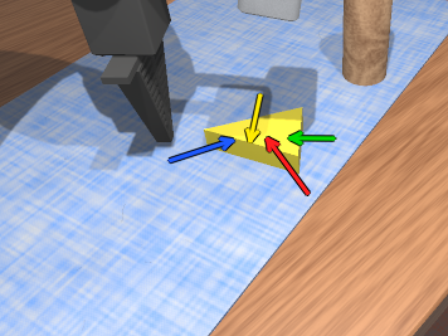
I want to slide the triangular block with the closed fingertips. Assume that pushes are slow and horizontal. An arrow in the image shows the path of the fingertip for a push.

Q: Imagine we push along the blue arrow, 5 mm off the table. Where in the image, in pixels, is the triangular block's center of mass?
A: (269, 139)

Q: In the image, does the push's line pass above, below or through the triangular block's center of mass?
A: Above it

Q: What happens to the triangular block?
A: It slides, and turns clockwise by about 25° (seen from above).
